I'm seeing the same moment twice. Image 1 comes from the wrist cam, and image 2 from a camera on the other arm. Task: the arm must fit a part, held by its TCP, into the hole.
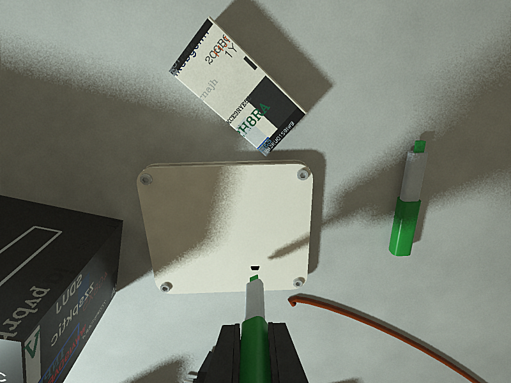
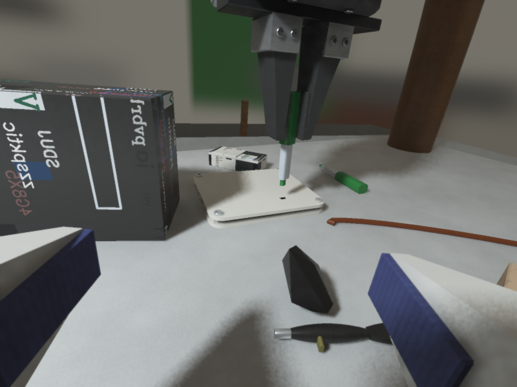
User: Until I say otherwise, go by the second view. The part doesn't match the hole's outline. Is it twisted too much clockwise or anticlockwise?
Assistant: anticlockwise
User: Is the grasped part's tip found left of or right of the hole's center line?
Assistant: Left
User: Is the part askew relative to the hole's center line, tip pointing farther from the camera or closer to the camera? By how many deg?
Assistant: Farther, 1°
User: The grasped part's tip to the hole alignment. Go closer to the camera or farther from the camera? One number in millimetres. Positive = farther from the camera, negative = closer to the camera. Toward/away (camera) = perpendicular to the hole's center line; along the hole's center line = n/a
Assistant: -1.2
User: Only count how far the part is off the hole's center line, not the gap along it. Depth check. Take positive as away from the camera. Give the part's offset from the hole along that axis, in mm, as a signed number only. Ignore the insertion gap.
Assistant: +1.2
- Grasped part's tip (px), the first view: [254, 277]
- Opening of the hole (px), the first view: [255, 268]
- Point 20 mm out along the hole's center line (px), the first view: [256, 292]
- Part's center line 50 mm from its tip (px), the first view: [255, 364]
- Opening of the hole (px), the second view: [282, 198]
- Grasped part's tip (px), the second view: [282, 185]
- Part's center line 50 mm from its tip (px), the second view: [289, 116]
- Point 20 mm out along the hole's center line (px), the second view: [286, 173]
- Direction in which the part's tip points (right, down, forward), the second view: [-0.05, 0.90, 0.43]
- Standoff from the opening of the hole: 10.2 mm
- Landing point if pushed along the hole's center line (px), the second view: [281, 197]
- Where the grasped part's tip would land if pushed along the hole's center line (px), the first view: [254, 265]
